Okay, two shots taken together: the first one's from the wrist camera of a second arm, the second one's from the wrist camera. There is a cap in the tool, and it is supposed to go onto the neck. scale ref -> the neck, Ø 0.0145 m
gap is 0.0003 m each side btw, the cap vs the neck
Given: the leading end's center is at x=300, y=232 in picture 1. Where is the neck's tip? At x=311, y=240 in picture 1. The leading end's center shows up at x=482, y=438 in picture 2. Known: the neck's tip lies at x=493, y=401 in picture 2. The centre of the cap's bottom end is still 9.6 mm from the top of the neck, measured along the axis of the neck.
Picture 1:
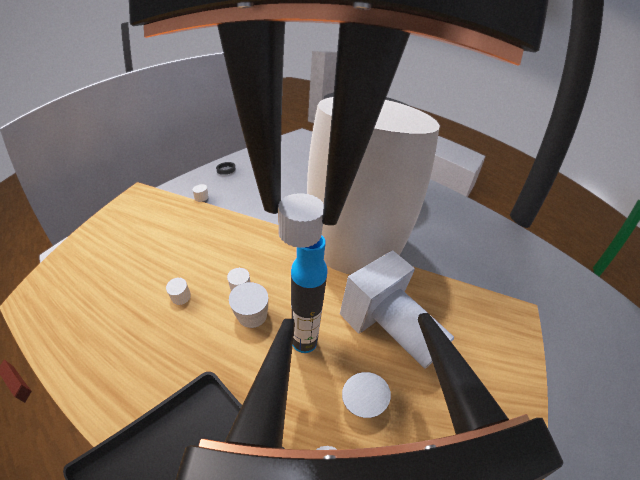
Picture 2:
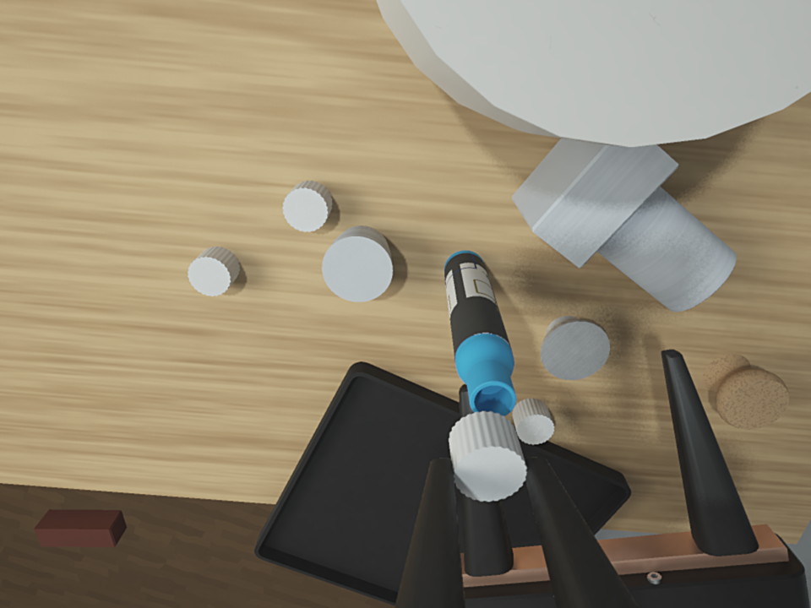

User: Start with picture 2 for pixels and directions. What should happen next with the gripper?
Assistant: Move the cap 5.3 mm to the right and 5.6 mm toward the viewer. Then push it straight on.

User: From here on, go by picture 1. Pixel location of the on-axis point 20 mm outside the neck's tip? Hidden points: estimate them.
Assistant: x=313, y=208

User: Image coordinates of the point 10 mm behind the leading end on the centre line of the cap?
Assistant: x=301, y=215

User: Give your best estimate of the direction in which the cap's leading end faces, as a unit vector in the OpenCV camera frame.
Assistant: [-0.09, 0.72, 0.69]

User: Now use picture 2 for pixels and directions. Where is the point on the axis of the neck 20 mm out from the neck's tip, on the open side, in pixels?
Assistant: x=502, y=444

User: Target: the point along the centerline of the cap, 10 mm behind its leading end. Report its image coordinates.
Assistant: x=487, y=461

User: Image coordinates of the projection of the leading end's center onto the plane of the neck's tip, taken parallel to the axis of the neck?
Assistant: x=479, y=418

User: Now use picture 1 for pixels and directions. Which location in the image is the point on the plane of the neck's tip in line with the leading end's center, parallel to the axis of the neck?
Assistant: x=299, y=247

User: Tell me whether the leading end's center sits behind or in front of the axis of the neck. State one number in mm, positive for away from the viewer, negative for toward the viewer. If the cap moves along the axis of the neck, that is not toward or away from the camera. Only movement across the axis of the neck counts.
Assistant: -5.2

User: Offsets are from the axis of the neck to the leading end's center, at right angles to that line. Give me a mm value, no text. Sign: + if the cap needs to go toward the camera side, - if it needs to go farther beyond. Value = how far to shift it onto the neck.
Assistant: -5.2
